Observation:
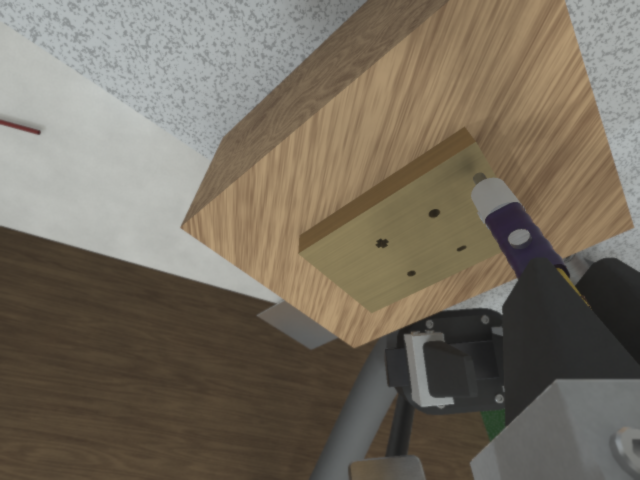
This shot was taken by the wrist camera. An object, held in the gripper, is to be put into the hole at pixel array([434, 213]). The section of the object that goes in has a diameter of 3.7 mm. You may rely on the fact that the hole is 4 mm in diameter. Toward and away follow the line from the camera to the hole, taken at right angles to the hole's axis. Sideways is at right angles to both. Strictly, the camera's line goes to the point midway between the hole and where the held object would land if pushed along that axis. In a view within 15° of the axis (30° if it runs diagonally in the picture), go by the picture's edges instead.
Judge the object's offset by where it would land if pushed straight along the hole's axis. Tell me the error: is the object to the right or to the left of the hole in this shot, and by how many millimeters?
To the right, 18 millimeters
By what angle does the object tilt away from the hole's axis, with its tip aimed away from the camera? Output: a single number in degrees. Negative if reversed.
2
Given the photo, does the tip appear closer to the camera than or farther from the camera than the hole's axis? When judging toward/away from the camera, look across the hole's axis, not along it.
Closer
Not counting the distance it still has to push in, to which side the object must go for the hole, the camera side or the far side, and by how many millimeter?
To the far side, 9 mm.
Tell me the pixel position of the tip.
[478, 177]
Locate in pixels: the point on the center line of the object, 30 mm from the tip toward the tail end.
[517, 237]
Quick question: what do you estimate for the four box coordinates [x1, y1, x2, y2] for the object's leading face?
[472, 172, 484, 182]
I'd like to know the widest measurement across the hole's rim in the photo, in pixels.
12 px
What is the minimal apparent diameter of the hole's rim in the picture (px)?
8 px
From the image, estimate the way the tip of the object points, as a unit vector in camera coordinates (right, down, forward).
[0.02, -0.65, 0.76]
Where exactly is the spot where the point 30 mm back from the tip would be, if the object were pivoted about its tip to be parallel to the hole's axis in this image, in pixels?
[518, 239]
